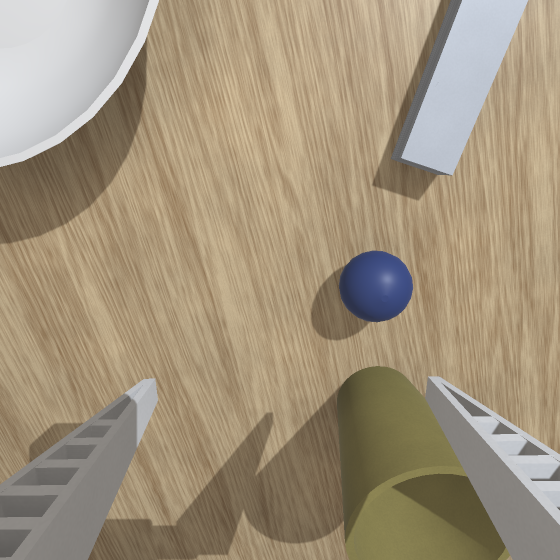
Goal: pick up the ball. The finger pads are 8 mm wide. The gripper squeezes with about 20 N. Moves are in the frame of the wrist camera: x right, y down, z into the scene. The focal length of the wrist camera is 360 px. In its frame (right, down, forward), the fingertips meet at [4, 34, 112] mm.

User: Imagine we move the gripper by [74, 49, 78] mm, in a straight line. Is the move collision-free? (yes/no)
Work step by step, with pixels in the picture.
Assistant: Path of the gripper's tip: [291, 388] to [428, 438]
Height above the table: 94 mm to 35 mm
After 102 mm, a finger hits the cup at [346, 528].
Answer: no

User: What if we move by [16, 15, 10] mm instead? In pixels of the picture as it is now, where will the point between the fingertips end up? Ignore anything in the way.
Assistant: [339, 425]

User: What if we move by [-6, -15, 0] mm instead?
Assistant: [273, 338]

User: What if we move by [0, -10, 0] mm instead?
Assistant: [291, 357]

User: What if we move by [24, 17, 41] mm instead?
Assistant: [344, 400]

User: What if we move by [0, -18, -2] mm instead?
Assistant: [291, 331]

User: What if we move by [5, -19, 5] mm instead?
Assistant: [307, 324]

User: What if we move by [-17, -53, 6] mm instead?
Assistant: [239, 222]
